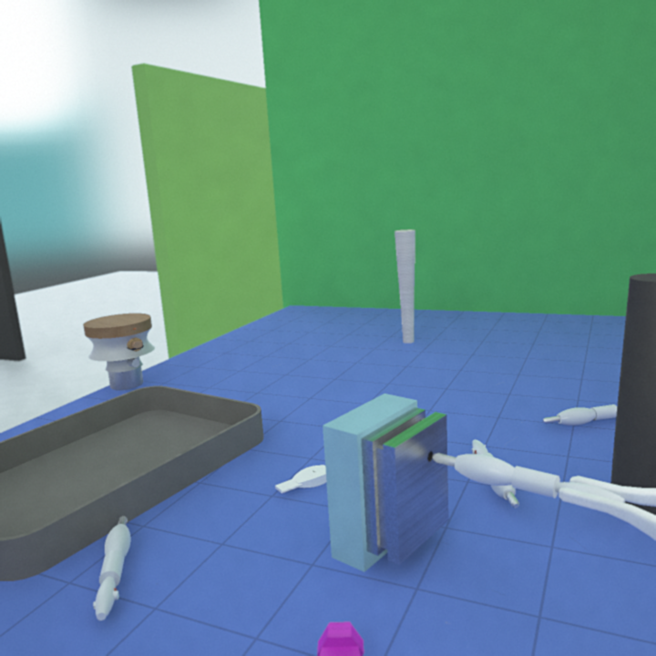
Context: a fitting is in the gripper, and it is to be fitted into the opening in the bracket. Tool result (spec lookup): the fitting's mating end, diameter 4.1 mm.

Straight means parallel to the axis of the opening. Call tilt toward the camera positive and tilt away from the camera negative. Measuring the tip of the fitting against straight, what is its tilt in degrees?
+3°
